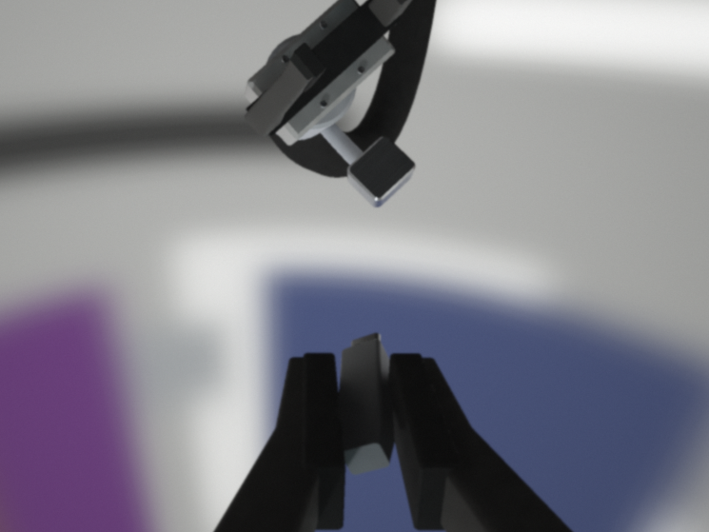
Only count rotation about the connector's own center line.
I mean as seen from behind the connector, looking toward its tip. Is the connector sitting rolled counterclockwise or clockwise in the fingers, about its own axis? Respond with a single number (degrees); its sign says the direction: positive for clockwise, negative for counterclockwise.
-26
